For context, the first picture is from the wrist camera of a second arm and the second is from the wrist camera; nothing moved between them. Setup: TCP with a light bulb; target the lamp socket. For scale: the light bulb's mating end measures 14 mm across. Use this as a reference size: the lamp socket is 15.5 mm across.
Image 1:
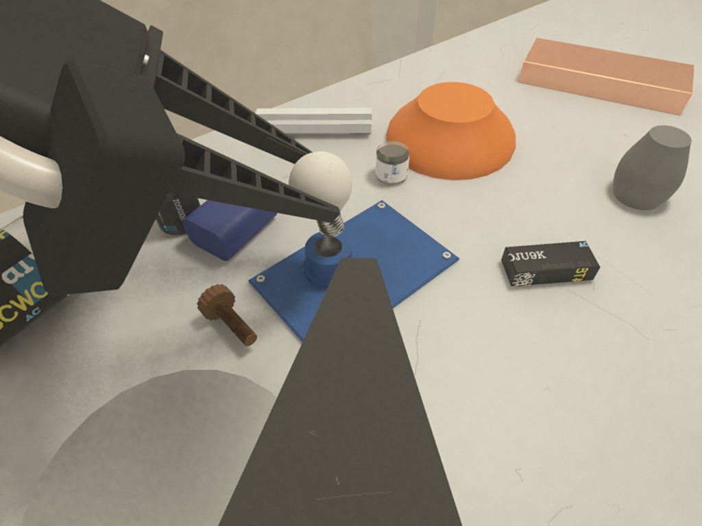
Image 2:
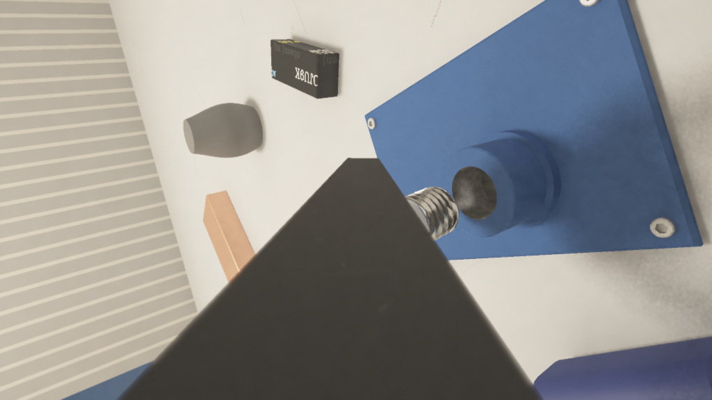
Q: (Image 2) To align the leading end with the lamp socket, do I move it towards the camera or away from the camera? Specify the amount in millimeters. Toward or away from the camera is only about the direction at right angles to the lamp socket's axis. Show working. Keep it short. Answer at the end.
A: Image 2: leading end at (439, 209), lamp socket at (473, 193)
Image 1: leading end at (331, 228), lamp socket at (328, 246)
Let g be the gap along the axis, d the offset away from image 2's camera, and s the offset downward in image 2
s ≈ 1.0 mm
In image 2 it looks 10.1 mm out along the axis: 0.66 g + 0.75 d = 10.1
In image 1 it looks 2.9 mm across the axis (right is positive): 0.77 d - 0.63 s = 2.9
Solving: g = 10.1 mm, d = 4.6 mm
Answer: Towards, 4.6 mm
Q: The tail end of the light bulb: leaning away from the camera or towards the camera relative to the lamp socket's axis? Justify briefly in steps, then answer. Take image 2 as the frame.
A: Leading end at (439, 209)
10 mm back along its center line: (416, 220)
If it were straight, that would be at (413, 218)
The difference has a component of 2.4 px towards the camera
At about 2.46 px/mm, that's 2.4 / 2.46 = 1.0 mm
Its tail end leans asin(1.0 / 10) = 6° that way, so its leading end points away from the camera
Answer: Towards
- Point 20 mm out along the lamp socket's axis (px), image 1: (325, 220)
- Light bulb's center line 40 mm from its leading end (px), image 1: (317, 171)
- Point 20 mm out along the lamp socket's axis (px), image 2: (422, 211)
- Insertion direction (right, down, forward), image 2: [0.80, -0.24, 0.54]
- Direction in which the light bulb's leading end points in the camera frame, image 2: [0.73, -0.27, 0.63]
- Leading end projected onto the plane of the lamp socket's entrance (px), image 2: (462, 200)
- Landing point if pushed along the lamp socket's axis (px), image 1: (332, 241)
